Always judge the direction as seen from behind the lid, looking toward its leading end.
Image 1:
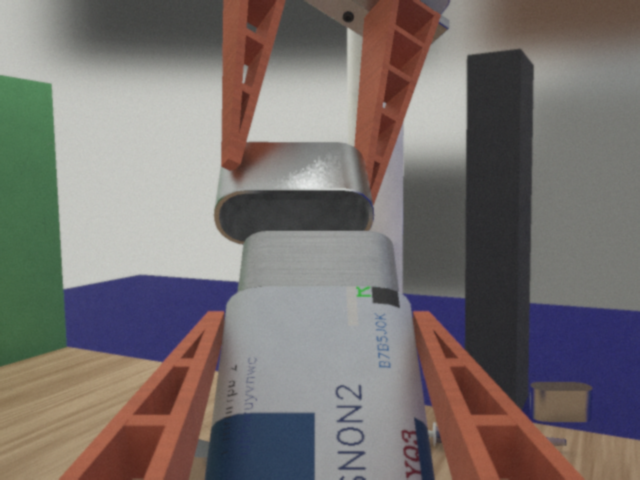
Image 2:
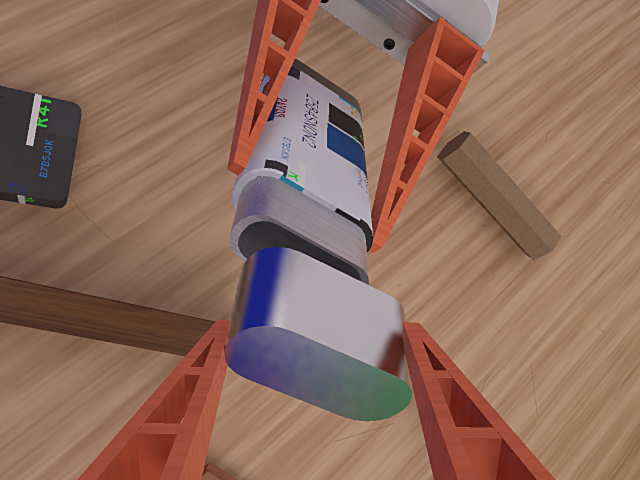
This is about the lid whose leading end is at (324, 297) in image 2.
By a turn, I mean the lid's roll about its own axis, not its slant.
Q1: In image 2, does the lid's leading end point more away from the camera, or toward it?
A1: Away
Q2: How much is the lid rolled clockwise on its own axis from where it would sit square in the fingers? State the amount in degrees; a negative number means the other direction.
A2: 31
